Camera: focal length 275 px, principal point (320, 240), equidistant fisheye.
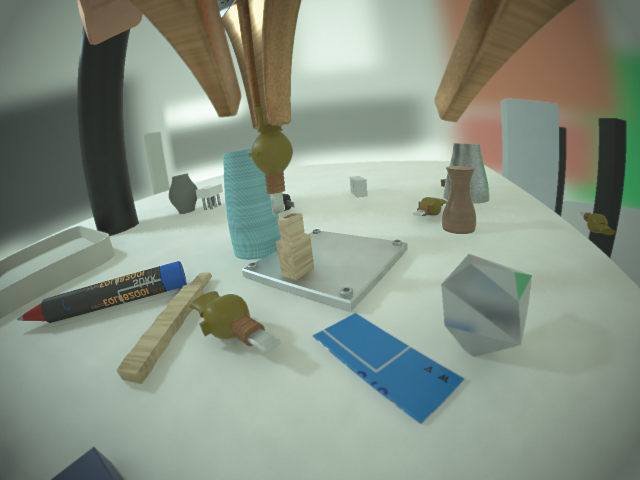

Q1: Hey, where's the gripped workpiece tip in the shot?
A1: (278, 212)
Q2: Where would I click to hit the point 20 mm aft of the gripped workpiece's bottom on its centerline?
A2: (274, 175)
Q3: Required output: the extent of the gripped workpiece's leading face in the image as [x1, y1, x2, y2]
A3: [272, 210, 284, 214]
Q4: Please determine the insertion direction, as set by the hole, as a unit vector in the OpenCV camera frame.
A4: [0.10, 0.93, 0.35]
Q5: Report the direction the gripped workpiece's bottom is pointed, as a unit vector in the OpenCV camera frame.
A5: [0.06, 0.93, 0.36]
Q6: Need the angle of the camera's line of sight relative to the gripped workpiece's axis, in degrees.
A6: 75
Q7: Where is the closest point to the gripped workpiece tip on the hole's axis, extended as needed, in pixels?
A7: (289, 212)
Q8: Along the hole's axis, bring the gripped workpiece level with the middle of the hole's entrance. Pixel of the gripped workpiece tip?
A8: (278, 215)
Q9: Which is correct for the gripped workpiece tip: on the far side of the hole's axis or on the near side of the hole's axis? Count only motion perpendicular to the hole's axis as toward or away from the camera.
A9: Far side
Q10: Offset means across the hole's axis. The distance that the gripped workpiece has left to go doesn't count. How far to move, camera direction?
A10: 3.9 mm toward the camera.
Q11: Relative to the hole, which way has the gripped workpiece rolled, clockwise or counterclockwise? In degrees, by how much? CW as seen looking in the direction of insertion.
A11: Unclear from this view: somewhere between 19 degrees clockwise and 14 degrees counterclockwise. A closer look or another angle would help.
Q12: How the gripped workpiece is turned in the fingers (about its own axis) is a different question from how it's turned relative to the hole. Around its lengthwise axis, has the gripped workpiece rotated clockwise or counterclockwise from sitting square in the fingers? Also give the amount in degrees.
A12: Hard to tell from this view: somewhere between 10 degrees counterclockwise and 42 degrees counterclockwise. A closer look or another angle would help.
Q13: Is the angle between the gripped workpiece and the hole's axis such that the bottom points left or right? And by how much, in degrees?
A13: 2 degrees left
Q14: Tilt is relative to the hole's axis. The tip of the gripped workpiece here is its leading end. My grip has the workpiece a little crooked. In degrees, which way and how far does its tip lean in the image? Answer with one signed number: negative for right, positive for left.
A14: 2°
